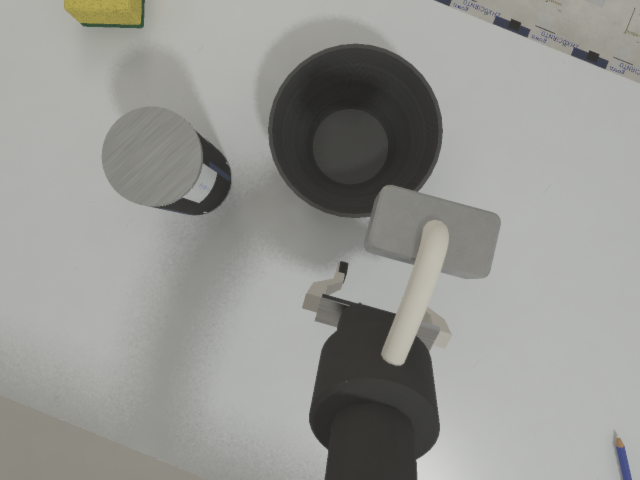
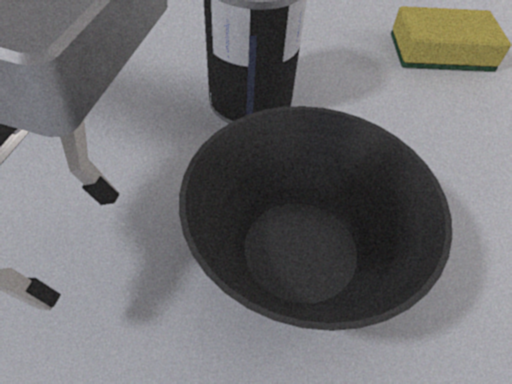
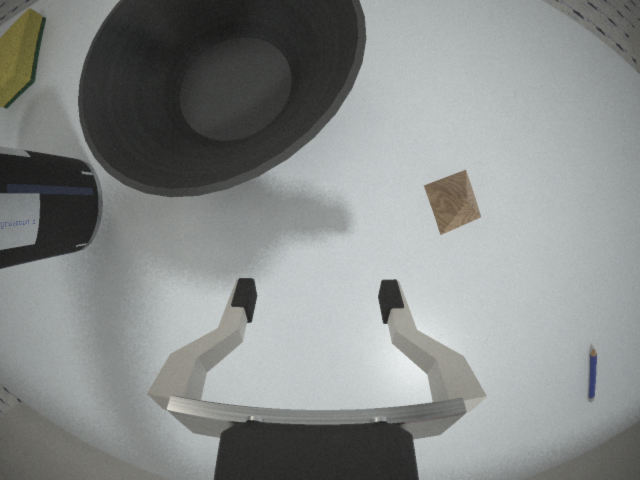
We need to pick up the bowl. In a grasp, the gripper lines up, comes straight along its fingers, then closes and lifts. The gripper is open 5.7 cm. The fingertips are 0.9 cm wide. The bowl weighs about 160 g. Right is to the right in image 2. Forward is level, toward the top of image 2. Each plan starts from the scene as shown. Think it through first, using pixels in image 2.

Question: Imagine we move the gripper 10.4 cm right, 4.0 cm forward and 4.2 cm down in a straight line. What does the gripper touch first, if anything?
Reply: Path of the gripper's tip: [83, 246] to [267, 228]
Height above the table: 4.4 cm to 0.3 cm
After 8.8 cm, a finger hits the bowl at [246, 196].
Answer: The bowl

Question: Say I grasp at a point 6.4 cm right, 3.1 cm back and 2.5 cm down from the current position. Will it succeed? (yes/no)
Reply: Open fingertips: [181, 373] and [216, 274]
Their height above the table: 1.9 cm
Way in: a finger hits the bowl at [178, 212].
Answer: no

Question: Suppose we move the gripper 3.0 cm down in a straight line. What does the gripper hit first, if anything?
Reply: Path of the gripper's tip: [83, 246] to [97, 271]
Height above the table: 4.4 cm to 1.4 cm
Nothing is in the way.
Answer: Nothing
